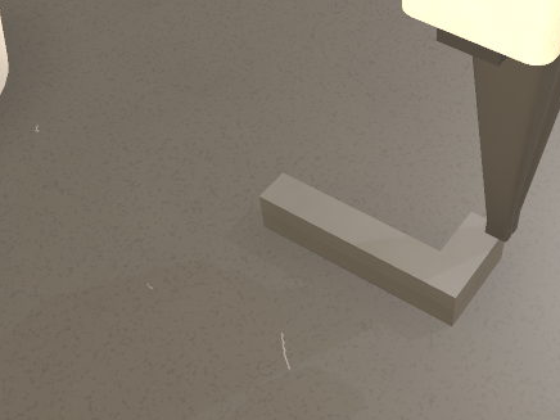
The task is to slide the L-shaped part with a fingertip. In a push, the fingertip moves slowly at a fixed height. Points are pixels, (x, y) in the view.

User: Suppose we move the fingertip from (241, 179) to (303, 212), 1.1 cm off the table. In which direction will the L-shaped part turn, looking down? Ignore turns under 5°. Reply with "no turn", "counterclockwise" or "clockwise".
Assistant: no turn
